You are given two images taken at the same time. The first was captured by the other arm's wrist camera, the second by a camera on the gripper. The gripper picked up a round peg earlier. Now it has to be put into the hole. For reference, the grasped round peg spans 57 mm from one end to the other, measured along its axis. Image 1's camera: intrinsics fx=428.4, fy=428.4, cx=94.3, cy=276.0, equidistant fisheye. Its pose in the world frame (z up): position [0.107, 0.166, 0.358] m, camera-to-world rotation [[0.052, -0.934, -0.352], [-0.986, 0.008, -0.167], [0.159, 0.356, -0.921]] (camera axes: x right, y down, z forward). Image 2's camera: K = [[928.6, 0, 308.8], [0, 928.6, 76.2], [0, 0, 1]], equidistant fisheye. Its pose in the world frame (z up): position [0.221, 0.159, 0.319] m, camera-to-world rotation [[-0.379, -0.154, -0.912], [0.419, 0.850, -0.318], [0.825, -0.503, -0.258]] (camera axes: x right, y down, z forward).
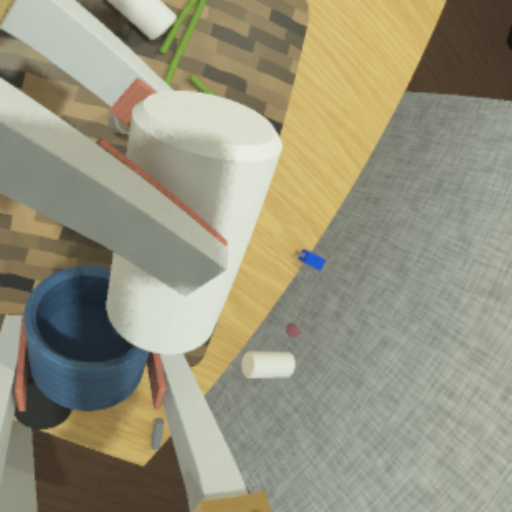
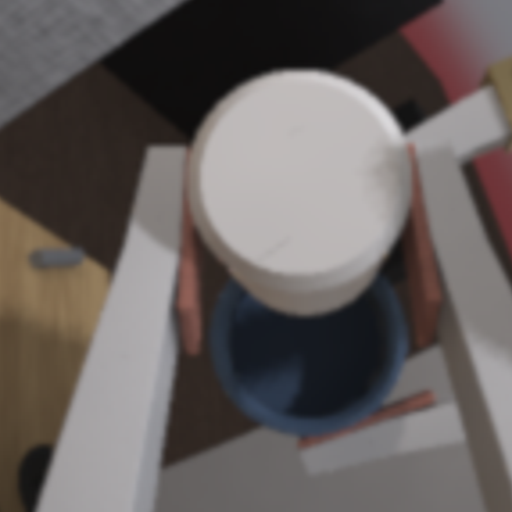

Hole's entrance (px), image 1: (90, 312)
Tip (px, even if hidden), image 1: (160, 313)
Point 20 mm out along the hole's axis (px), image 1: (94, 263)
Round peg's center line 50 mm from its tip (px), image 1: (203, 145)
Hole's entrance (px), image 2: (308, 339)
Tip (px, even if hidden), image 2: (305, 236)
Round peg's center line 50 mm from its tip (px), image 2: (300, 185)
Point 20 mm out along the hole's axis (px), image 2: (314, 335)
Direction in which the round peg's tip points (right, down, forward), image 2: [0.01, 0.31, 0.95]
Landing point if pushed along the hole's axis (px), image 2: (304, 241)
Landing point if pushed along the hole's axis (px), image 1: (156, 328)
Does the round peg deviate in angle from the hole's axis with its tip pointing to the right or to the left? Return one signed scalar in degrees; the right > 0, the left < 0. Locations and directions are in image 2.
3
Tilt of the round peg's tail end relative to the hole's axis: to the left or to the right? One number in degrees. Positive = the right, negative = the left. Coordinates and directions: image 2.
-3
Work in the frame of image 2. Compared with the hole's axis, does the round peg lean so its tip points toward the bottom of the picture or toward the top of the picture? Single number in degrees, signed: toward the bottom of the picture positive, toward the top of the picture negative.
0
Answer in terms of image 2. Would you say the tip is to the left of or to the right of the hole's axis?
Left
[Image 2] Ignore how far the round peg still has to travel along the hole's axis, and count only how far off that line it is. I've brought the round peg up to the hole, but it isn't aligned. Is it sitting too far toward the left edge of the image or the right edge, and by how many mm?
The left edge, 1 mm
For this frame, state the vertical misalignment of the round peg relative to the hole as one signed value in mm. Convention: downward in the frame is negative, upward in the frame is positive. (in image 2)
+19 mm
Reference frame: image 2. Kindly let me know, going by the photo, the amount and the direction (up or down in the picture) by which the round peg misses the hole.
Up, 19 mm
